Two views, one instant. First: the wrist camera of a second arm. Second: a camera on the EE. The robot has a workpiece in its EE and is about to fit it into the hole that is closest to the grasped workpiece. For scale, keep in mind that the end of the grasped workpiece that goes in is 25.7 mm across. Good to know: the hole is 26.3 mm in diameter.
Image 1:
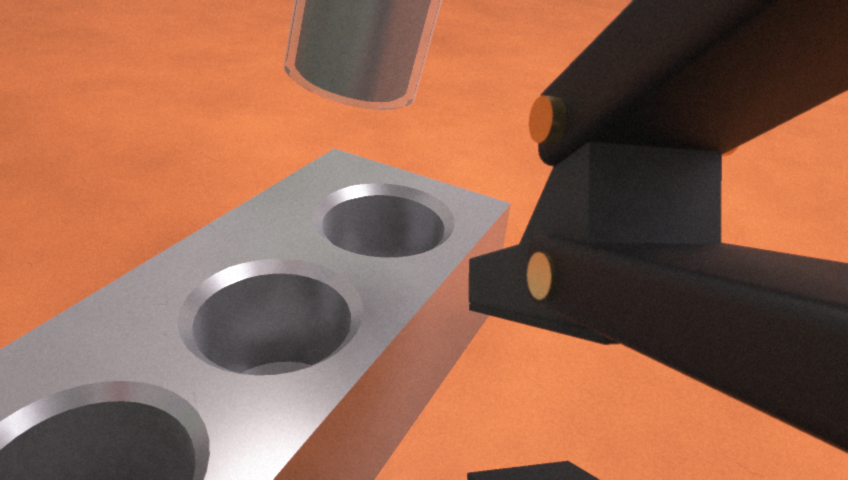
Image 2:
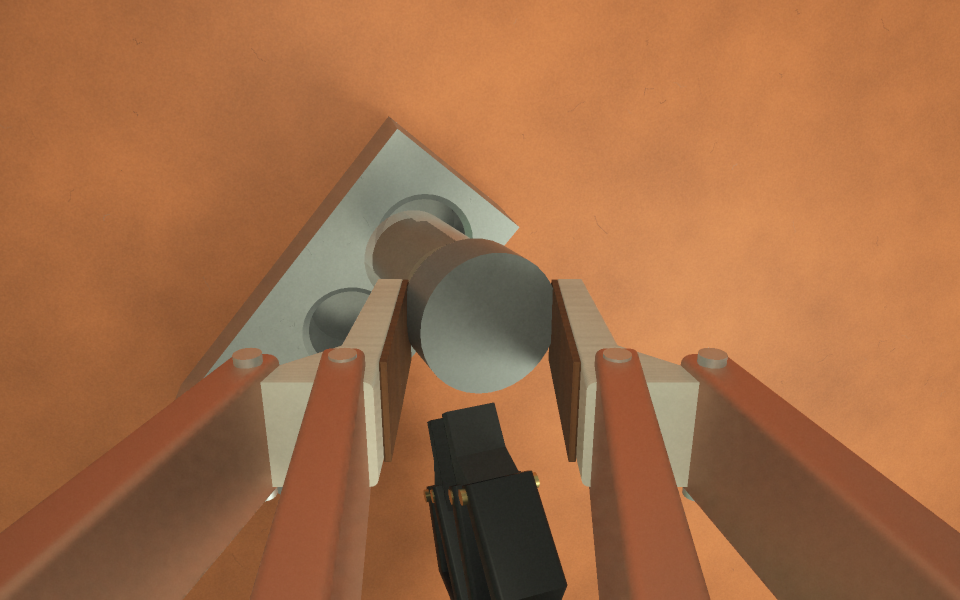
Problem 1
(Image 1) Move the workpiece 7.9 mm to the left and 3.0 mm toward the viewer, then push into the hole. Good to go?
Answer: No. That move goes the wrong way. Swing the workpiece's tail end 11° to the left and 3° toward the viewer, pivoting on its tip. Move the workpiece 7.9 mm to the right and 3.0 mm toward the viewer. Then slide it straight in.
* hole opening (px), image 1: [384, 217]
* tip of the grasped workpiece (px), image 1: [349, 85]
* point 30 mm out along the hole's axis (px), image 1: [391, 80]
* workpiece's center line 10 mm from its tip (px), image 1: [361, 34]
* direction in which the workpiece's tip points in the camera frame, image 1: [-0.27, 0.84, 0.48]
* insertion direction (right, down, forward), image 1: [-0.08, 0.84, 0.54]
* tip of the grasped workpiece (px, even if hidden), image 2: [409, 256]
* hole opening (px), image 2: [424, 242]
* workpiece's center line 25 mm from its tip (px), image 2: [440, 282]
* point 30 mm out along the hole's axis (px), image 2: [438, 272]
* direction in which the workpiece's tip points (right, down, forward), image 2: [-0.38, -0.31, 0.87]
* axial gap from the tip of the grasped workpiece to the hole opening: 27.5 mm
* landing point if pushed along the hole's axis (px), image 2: [400, 230]
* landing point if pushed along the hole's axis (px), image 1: [347, 208]
